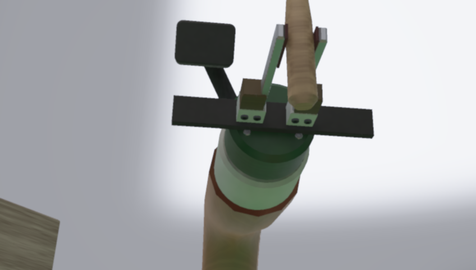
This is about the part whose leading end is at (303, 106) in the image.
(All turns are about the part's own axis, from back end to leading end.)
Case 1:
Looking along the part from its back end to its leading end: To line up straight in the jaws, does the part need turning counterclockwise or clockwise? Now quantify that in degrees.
Counterclockwise, 13 degrees
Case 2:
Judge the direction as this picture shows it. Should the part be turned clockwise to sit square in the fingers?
Yes
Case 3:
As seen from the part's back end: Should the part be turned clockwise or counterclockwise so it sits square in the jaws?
Counterclockwise
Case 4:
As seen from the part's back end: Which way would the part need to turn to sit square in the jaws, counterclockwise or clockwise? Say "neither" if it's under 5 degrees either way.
Counterclockwise
